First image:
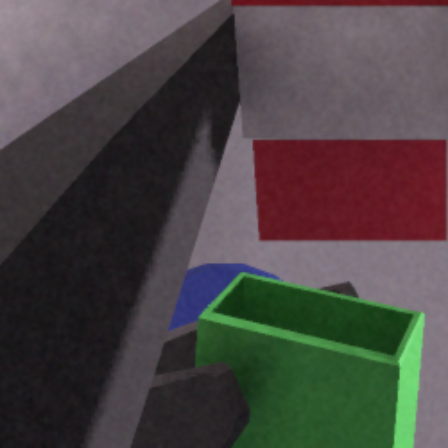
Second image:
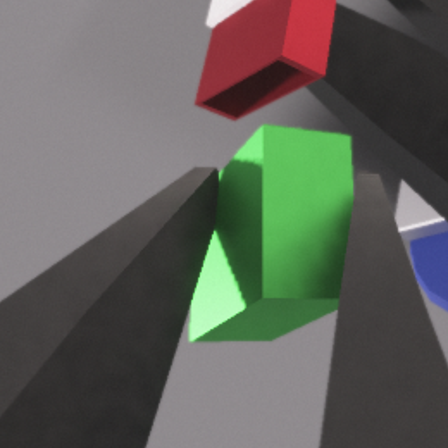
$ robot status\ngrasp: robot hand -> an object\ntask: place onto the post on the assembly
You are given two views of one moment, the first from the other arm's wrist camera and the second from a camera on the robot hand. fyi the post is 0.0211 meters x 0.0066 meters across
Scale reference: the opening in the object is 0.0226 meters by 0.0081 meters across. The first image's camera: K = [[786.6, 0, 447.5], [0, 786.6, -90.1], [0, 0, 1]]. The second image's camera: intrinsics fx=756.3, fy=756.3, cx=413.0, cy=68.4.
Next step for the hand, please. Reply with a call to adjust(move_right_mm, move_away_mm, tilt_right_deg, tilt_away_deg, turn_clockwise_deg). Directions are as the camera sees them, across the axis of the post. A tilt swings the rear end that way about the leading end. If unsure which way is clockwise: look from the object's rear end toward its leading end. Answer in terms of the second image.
adjust(-3.1, 4.3, -10, 0, 14)
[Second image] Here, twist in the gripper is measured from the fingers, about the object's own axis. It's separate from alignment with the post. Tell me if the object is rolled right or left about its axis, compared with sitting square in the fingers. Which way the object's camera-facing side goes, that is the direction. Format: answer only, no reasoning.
Right
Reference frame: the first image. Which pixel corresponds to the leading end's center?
[313, 313]
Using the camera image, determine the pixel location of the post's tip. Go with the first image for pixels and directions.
[356, 222]
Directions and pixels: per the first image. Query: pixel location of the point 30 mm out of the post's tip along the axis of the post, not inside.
[363, 432]
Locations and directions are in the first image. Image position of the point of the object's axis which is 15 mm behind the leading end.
[305, 430]
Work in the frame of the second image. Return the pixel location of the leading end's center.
[267, 167]
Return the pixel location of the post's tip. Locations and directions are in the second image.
[256, 91]
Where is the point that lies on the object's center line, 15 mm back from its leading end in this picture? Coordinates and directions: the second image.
[267, 295]
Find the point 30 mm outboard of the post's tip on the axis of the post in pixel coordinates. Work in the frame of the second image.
[209, 327]
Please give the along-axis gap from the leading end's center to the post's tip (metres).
0.0119 m
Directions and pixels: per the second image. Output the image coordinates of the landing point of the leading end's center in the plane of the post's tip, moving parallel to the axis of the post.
[283, 80]
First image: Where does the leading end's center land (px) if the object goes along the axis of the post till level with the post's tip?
[309, 225]
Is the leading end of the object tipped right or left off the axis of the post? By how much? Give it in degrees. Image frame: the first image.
Right, 6°
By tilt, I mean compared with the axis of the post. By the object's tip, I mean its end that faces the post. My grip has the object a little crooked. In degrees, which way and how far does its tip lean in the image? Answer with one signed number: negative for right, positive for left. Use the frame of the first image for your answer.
-6°
